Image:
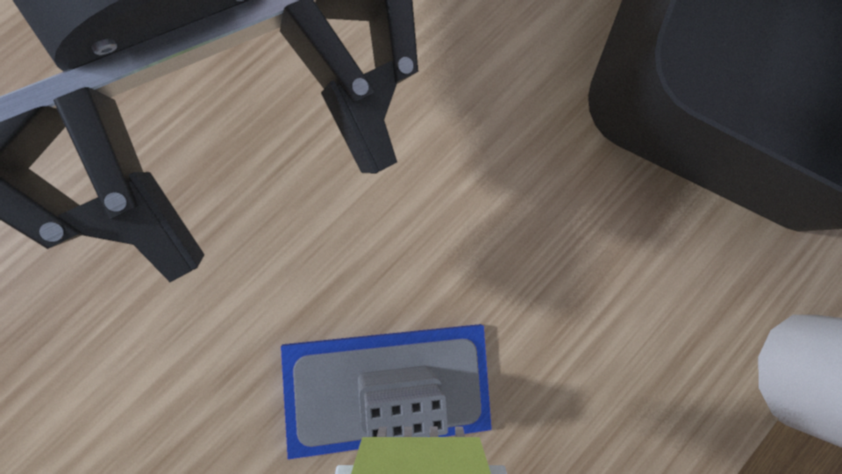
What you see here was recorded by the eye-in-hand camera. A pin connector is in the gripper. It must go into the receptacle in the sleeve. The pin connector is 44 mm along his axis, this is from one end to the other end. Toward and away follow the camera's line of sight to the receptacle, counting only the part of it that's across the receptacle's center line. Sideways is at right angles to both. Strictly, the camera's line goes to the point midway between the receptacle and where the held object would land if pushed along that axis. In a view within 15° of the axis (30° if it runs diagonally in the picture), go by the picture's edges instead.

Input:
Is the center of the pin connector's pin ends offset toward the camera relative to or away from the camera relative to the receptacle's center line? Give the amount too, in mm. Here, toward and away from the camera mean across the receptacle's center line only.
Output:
Toward, 4.5 mm
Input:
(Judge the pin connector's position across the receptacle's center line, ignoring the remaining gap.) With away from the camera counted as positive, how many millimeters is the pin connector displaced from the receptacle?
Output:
-4.5 mm
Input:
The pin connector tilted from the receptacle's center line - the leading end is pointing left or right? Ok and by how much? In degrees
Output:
Right, 9 degrees
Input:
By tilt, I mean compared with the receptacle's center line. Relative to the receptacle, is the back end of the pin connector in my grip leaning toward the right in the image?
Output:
No
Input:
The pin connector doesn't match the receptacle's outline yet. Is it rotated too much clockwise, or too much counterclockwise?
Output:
It's rotated too much clockwise.
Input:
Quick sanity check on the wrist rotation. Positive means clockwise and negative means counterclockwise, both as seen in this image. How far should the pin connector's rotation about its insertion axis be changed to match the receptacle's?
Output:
-4°
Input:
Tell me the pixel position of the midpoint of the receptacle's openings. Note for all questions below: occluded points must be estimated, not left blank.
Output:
(407, 419)
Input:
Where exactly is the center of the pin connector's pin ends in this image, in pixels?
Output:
(421, 443)
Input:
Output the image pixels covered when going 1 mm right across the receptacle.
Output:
2.6
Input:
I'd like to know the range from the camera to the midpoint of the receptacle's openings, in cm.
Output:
18.9 cm
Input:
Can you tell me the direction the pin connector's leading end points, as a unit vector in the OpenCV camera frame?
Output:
[0.00, 0.03, 1.00]
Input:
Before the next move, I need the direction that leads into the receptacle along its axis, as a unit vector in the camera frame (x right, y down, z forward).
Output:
[-0.17, 0.04, 0.98]
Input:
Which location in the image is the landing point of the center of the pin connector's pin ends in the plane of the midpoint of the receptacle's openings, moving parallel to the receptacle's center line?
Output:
(406, 407)
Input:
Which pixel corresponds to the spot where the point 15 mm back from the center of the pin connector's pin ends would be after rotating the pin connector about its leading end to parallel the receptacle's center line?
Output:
(429, 464)
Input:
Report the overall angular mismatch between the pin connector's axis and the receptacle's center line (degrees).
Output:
10 degrees
